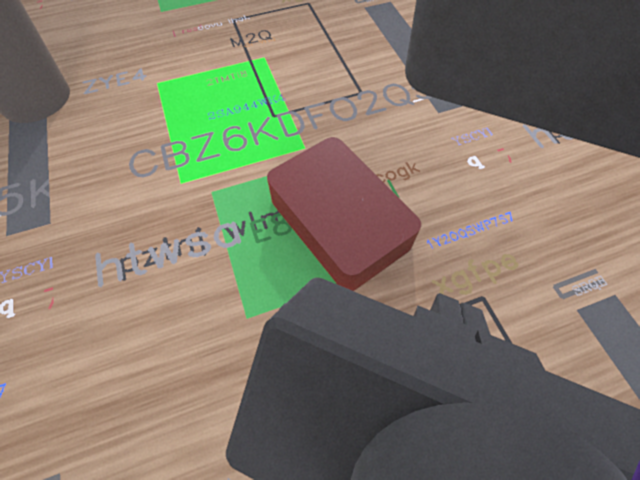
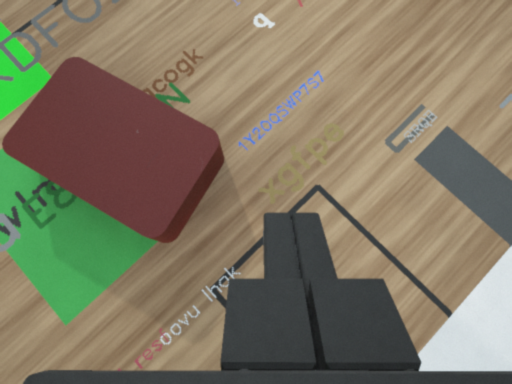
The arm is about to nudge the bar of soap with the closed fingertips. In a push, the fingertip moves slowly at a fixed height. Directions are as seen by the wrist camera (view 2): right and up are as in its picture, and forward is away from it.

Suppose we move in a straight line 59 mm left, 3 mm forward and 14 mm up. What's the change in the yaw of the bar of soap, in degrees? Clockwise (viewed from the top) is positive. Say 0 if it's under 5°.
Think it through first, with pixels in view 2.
The push goes from [290, 228] to [156, 195].
In view 2, it goes mostly left.
The center of mass is at [121, 151].
The push's line passes below the center of mass.
Pushing left, below the center of mass, turns it clockwise.
Answer: 13

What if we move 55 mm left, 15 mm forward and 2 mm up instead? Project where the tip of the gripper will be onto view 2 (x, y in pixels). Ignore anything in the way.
[171, 221]

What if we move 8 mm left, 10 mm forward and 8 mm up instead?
[270, 207]

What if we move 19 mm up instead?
[290, 185]
